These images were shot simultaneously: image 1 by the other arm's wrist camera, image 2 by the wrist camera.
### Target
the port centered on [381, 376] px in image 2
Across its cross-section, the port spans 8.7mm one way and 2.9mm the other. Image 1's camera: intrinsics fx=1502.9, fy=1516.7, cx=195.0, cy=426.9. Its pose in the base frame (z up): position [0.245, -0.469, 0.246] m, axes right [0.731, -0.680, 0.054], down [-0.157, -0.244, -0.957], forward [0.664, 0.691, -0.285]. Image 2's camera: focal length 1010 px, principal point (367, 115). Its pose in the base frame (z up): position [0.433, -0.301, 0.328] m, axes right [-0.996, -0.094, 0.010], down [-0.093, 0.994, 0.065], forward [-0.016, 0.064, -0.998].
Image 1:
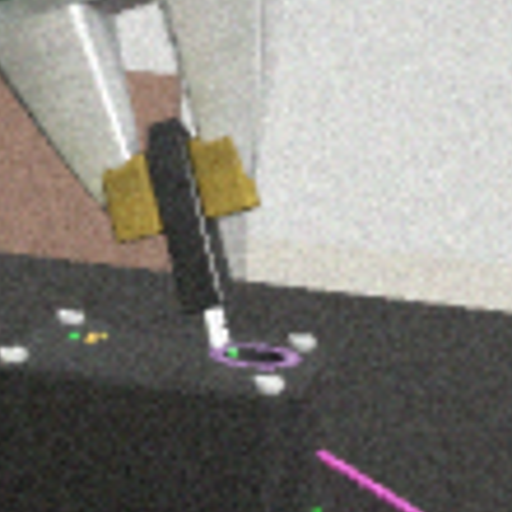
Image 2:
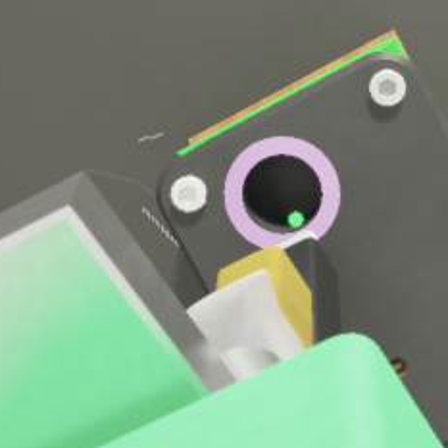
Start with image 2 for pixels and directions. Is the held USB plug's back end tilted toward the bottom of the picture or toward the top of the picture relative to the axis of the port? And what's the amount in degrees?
Down, 20 degrees
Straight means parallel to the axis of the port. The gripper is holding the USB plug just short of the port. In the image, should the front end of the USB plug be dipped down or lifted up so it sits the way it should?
down
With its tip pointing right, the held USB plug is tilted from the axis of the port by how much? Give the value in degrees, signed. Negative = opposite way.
-3
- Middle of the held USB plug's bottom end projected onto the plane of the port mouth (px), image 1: (220, 349)
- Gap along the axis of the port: 1 mm
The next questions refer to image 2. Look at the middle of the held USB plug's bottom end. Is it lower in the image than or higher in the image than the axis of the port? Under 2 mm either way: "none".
Higher
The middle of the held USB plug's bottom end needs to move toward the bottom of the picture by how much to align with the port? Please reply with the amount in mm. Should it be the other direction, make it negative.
20
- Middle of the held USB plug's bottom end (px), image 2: (290, 245)
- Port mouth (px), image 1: (94, 338)
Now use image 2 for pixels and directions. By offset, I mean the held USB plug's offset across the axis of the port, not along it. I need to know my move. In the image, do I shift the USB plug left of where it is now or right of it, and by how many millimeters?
Right of it, 14 mm
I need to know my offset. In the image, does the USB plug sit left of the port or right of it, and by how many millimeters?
Left of it, 14 mm
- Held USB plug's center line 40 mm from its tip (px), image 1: (168, 135)
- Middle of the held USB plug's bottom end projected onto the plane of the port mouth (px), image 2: (290, 244)
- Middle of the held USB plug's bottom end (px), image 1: (220, 344)
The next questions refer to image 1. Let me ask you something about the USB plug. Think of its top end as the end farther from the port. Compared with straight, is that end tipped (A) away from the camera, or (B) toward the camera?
A
